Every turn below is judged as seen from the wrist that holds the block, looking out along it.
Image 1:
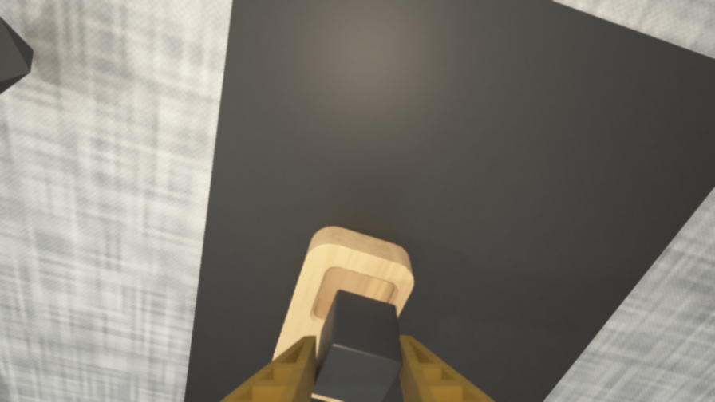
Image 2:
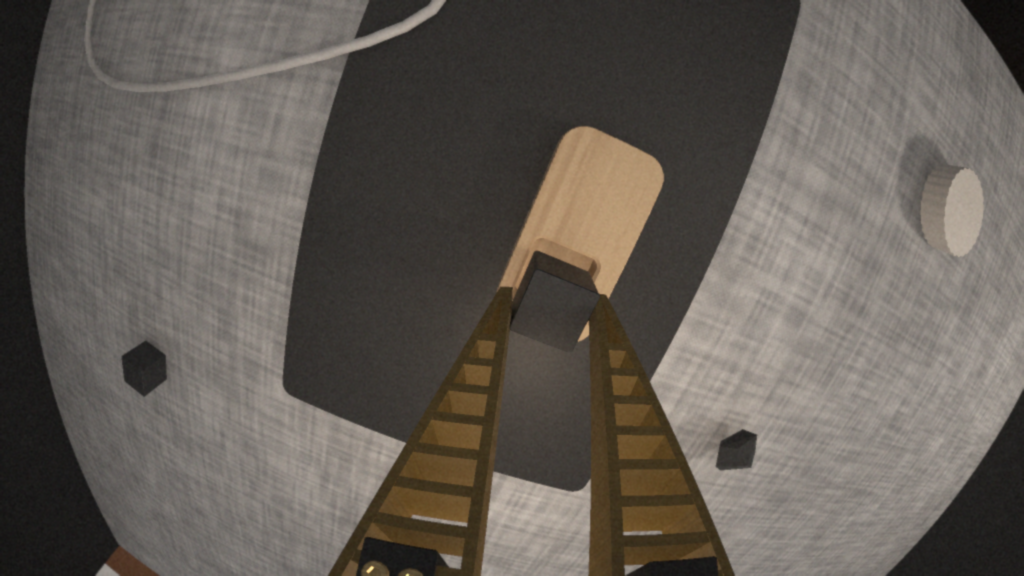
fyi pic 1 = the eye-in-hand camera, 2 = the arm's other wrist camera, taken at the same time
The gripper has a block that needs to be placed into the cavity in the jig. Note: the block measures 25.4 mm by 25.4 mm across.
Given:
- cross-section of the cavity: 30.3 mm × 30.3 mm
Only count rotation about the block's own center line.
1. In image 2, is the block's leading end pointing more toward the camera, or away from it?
Away

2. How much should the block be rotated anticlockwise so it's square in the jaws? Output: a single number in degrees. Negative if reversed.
19
